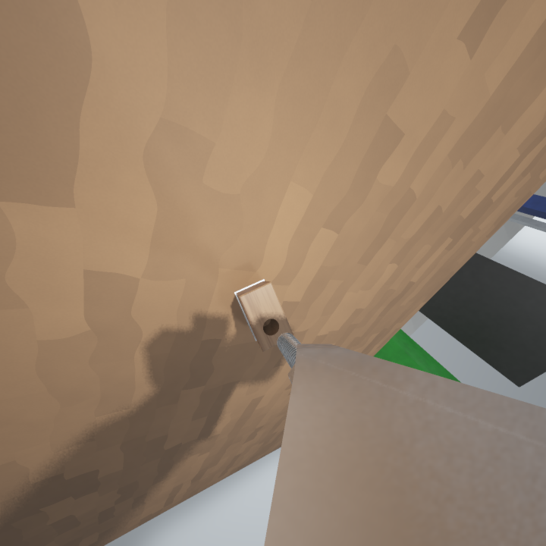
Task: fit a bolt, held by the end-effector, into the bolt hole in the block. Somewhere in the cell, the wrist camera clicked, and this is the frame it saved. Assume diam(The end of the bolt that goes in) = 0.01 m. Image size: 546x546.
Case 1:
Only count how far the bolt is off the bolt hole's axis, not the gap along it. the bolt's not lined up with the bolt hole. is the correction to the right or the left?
to the left
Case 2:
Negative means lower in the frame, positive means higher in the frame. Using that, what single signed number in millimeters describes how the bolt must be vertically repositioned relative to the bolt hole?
+2 mm
